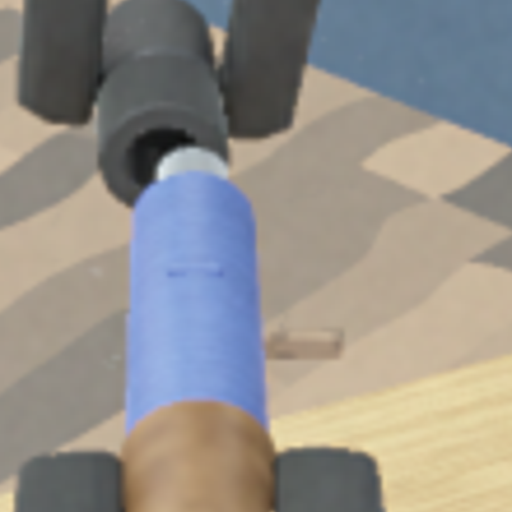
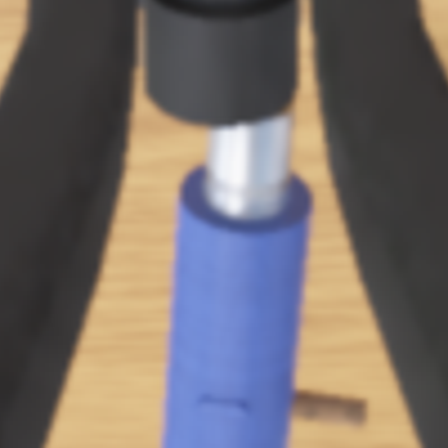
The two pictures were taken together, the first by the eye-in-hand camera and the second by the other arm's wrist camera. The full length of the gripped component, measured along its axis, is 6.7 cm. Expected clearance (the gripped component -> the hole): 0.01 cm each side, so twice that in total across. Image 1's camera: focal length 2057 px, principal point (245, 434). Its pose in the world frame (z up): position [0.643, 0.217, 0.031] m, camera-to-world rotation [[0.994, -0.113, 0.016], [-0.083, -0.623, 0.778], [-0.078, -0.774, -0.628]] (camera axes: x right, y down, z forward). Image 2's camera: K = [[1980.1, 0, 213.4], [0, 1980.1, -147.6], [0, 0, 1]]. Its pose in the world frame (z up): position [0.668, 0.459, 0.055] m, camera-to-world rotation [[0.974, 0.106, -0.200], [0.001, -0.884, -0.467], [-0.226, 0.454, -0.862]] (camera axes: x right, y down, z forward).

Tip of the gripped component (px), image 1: (192, 179)
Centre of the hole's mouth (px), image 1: (164, 162)
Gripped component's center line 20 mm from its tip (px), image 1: (195, 294)
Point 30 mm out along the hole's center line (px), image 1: (184, 358)
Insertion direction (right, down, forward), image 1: [-0.08, -0.61, 0.79]
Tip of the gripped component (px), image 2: (254, 99)
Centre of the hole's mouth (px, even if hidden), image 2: (221, 87)
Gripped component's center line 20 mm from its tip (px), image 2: (236, 315)
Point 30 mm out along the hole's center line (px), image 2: (219, 393)
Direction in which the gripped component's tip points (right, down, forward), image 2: [0.06, -0.91, -0.41]
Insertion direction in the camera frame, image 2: [0.00, -0.89, -0.46]
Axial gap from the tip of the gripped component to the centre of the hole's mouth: 0.2 cm
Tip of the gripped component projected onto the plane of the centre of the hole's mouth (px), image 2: (254, 83)
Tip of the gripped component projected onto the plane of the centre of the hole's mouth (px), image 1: (191, 170)
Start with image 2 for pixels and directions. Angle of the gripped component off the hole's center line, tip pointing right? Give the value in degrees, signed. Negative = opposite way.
3
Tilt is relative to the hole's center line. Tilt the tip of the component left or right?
Left
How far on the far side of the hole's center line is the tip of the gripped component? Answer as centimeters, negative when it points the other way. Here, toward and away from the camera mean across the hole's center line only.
0.1
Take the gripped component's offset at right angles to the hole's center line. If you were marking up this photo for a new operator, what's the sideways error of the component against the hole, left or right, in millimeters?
Right, 2 mm
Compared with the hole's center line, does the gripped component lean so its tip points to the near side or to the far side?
Far side
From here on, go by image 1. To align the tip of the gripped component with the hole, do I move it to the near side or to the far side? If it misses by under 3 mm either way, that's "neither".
neither
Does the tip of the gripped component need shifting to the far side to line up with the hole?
No
